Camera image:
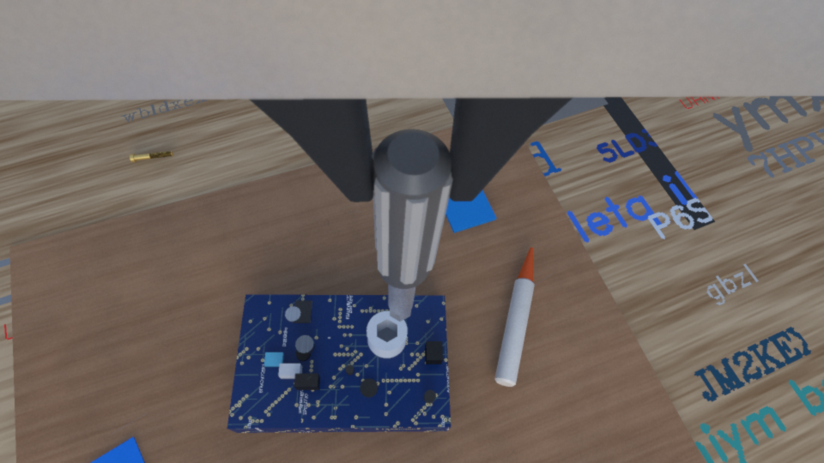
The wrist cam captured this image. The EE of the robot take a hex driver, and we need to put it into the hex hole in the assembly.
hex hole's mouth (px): (387, 330)
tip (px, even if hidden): (400, 310)
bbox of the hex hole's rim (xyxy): [376, 319, 397, 341]
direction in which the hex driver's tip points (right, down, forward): [-0.04, 0.43, 0.90]
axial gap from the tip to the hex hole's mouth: 7.4 mm
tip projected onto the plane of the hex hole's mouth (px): (399, 316)
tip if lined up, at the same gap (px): (387, 325)
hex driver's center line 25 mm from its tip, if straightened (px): (401, 288)

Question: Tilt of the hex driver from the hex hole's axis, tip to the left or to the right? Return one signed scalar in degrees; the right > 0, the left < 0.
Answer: 0.1

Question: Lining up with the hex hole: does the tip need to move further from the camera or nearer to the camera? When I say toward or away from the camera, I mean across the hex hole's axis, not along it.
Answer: nearer

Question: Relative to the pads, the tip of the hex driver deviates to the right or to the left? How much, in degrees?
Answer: 2.7° left

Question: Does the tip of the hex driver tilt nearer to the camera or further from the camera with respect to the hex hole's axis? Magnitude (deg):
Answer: 1.4° further

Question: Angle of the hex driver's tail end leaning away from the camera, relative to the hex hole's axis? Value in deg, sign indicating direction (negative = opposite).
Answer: -1.4
